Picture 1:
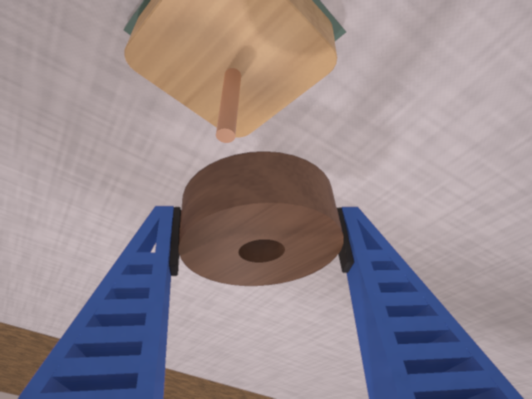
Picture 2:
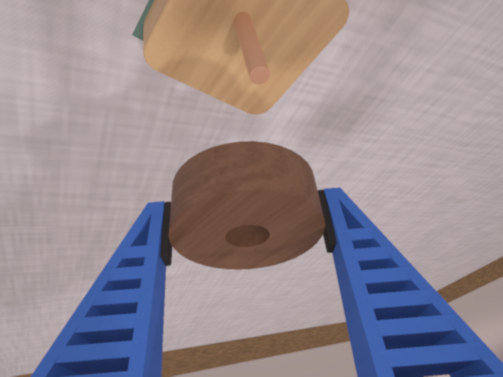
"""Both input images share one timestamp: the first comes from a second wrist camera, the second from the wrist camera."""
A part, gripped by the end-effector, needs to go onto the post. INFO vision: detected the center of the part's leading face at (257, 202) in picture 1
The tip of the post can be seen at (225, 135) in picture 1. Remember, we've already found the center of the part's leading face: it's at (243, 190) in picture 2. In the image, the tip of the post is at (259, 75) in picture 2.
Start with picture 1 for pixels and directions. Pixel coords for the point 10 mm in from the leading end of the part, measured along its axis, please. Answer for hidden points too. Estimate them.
(260, 235)
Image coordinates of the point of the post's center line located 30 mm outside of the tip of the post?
(216, 208)
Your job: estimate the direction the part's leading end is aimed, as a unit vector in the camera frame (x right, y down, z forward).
[-0.07, -0.79, 0.60]
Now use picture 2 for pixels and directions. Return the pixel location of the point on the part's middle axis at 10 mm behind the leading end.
(246, 221)
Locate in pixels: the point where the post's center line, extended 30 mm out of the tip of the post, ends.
(281, 143)
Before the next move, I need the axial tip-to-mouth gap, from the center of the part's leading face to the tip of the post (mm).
34.8 mm
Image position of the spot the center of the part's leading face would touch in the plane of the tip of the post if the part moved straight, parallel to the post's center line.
(227, 107)
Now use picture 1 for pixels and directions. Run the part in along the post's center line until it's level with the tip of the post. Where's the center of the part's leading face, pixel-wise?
(261, 113)
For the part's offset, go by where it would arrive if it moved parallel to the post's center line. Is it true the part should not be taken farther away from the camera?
No
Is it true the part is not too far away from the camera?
Yes
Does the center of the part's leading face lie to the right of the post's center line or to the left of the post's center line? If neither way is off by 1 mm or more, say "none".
Right
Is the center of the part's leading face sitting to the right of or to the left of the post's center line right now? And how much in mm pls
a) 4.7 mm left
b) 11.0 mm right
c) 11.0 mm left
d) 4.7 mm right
b
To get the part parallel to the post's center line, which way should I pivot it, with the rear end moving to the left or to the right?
Left
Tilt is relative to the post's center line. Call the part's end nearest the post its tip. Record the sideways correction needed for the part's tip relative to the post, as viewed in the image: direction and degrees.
Right, 6°
